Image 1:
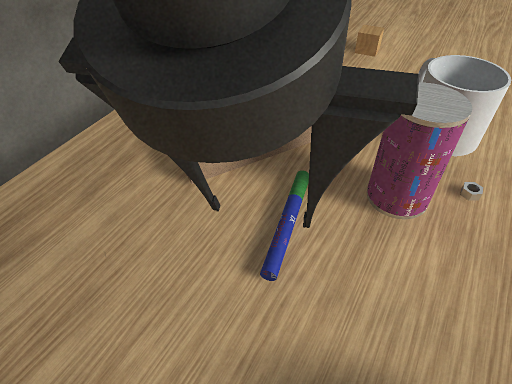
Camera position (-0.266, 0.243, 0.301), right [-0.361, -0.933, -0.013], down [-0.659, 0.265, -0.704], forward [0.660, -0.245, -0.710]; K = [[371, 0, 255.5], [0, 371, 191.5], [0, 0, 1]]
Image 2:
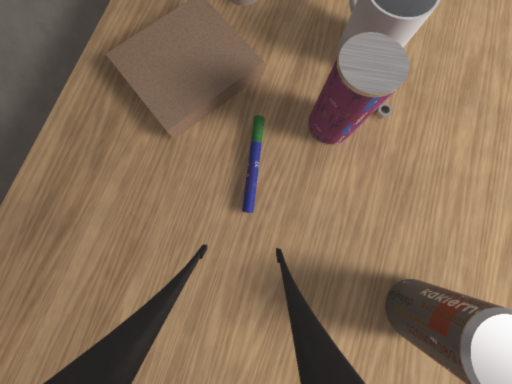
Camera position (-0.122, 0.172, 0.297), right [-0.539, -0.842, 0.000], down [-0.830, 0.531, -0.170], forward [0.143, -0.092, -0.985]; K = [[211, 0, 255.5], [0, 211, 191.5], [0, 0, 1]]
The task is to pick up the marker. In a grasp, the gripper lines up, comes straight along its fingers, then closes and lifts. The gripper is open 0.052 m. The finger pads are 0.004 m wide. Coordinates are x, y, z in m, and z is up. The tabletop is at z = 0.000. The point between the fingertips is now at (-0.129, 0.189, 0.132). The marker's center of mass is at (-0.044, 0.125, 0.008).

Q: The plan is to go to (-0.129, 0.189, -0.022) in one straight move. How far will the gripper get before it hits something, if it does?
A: About 0.132 m
